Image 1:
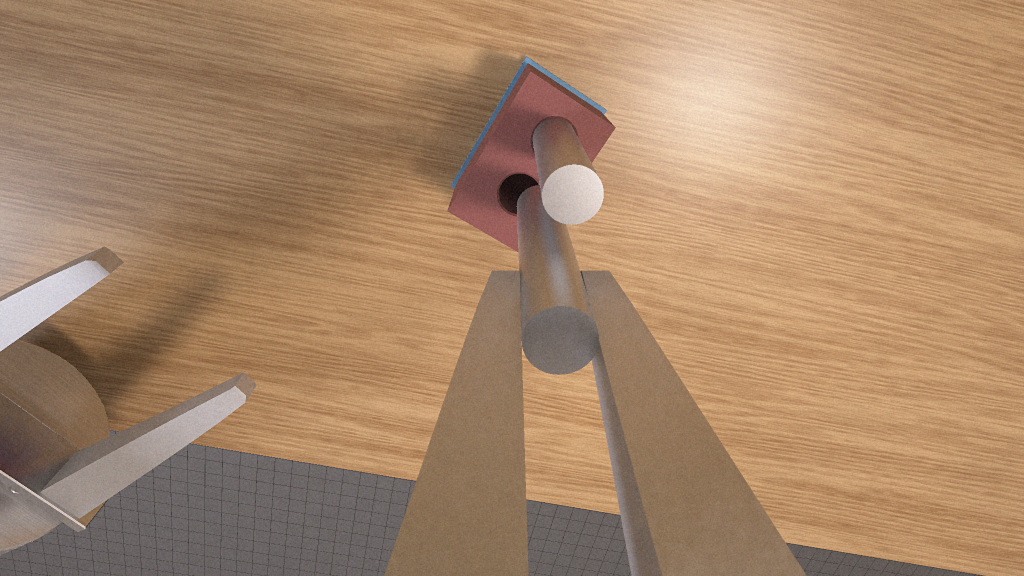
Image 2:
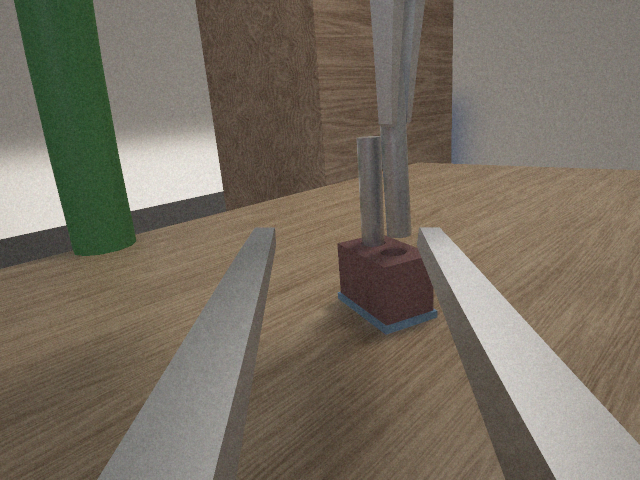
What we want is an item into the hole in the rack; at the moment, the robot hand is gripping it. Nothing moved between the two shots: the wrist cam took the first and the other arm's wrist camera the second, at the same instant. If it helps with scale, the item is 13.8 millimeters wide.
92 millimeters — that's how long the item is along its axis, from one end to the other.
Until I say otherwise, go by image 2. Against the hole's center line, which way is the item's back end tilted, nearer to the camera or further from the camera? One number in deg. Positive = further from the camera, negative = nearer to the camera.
1
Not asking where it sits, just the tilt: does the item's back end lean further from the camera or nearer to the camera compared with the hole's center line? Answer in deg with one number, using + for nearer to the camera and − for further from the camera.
-1
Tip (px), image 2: [399, 234]
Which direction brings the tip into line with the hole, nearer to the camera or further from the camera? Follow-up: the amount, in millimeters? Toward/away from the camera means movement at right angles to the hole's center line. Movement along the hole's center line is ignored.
4.7 mm nearer
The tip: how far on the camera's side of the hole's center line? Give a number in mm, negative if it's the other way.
-4.7
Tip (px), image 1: [538, 206]
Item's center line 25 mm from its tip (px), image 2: [396, 191]
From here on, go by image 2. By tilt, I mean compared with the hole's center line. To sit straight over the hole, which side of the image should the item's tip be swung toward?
Left
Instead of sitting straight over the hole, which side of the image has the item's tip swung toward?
Right
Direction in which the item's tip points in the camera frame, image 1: [0.00, -0.39, 0.92]
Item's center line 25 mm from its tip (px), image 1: [542, 229]
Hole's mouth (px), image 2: [393, 251]
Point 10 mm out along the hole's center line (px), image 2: [392, 234]
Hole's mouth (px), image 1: [519, 194]
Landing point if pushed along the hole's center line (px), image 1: [537, 199]
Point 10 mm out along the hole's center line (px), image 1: [520, 203]
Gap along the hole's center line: 8.5 mm
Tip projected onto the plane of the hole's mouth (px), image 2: [399, 248]
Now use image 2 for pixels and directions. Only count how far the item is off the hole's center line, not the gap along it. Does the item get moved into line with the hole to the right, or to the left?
left
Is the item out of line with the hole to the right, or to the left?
right
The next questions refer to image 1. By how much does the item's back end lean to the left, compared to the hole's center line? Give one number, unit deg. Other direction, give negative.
0
